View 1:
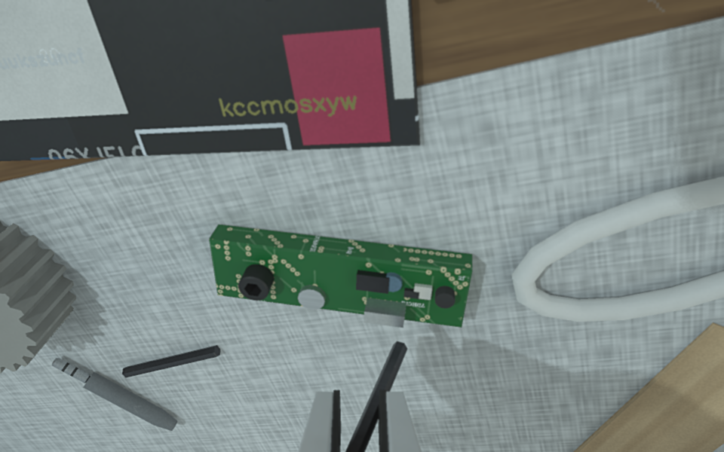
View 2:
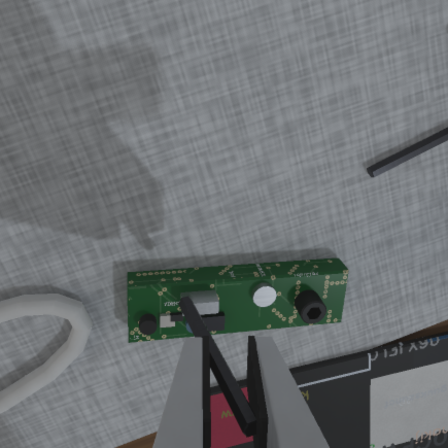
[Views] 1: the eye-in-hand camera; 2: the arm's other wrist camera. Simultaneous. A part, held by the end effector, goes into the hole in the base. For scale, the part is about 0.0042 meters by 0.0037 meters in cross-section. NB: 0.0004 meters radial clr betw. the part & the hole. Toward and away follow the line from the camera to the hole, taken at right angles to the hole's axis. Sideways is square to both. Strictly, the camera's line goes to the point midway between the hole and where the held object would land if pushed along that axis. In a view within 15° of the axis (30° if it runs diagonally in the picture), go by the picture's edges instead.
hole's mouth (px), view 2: (314, 313)
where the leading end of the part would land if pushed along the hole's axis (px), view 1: (401, 337)
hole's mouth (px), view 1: (252, 289)
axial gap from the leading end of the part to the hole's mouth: 3 mm
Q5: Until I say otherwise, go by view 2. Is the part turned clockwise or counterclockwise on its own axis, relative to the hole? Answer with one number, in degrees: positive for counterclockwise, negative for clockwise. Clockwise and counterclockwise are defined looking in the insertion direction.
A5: 2
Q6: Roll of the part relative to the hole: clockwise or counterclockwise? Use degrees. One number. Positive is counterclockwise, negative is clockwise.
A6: 2
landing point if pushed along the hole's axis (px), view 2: (183, 294)
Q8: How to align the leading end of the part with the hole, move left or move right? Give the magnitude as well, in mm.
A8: 35 mm right
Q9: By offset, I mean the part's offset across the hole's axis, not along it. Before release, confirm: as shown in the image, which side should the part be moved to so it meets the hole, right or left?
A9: Right
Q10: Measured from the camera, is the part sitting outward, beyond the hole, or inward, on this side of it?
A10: Inward
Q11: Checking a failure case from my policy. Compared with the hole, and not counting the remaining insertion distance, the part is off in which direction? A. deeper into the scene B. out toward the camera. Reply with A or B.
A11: B
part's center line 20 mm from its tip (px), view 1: (376, 402)
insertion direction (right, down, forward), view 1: [0.15, -0.56, 0.81]
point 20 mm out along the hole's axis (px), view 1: (227, 342)
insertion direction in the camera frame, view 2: [-0.17, -0.29, 0.94]
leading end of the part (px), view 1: (400, 346)
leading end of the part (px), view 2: (184, 301)
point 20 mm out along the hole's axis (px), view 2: (343, 362)
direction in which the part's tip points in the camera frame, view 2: [-0.37, -0.27, 0.89]
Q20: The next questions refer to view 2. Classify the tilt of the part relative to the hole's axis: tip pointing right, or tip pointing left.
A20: left
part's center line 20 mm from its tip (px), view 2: (211, 351)
